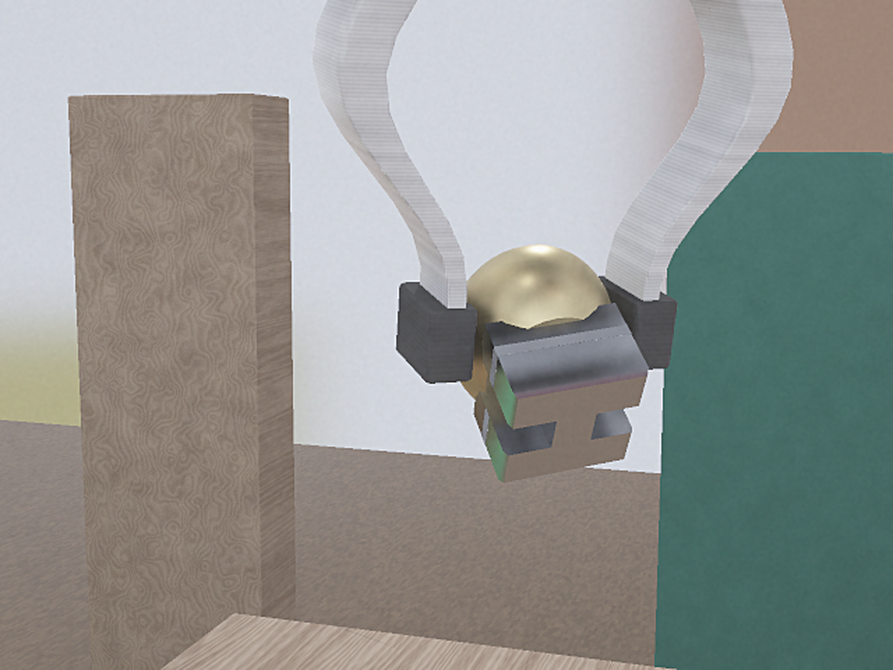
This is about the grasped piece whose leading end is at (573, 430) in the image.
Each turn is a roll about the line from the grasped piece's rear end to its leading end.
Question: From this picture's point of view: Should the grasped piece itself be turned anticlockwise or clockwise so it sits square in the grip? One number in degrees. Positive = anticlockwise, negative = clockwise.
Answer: -9
